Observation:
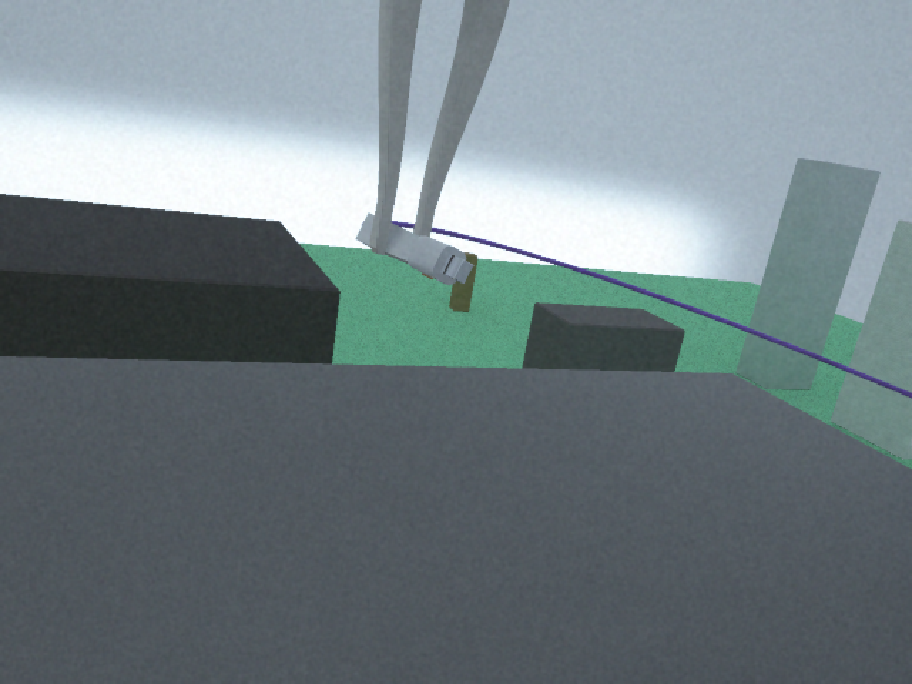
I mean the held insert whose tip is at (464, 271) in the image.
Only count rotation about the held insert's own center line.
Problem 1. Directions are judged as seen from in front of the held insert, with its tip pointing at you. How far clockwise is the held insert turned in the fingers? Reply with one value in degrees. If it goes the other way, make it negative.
18
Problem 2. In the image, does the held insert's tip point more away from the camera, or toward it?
toward
